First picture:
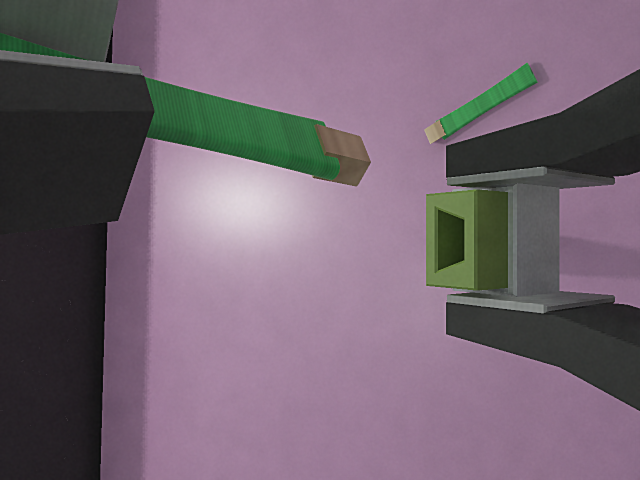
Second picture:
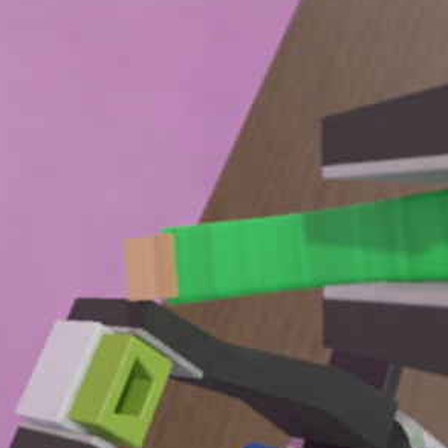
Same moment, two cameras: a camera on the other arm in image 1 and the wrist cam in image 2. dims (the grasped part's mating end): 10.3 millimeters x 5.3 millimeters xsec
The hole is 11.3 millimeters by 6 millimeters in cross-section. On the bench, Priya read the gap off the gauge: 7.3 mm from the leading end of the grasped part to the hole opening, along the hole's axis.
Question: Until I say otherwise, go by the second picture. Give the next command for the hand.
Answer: Tilt the grasped part's tail end 4 degrees down in the image and 4 degrees toward the camera, pivoting on its tip. Roll it 32 degrees clockwise, as seen from its tail end. Shift the grasped part 0.0215 m down in the image and 0.0084 m away from the camera. Then slide it straight in.
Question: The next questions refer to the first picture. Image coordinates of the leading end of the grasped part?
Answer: (358, 157)
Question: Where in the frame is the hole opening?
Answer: (449, 239)
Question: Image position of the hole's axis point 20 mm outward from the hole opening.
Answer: (364, 239)
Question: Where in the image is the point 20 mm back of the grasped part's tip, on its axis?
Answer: (272, 137)
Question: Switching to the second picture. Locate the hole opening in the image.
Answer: (137, 392)
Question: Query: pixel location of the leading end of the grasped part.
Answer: (135, 269)
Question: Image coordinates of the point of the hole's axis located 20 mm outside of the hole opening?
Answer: (217, 403)
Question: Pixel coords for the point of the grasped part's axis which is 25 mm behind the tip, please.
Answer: (252, 256)
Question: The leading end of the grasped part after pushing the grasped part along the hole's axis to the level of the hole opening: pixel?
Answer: (109, 270)
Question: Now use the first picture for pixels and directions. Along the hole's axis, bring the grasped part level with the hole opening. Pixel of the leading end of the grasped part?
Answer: (385, 161)
